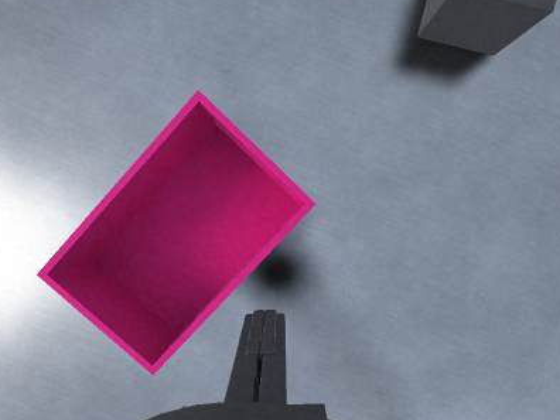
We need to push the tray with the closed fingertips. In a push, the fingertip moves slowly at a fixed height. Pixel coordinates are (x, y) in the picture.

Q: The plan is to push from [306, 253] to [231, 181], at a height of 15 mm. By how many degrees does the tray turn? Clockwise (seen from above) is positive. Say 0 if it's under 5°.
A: -33
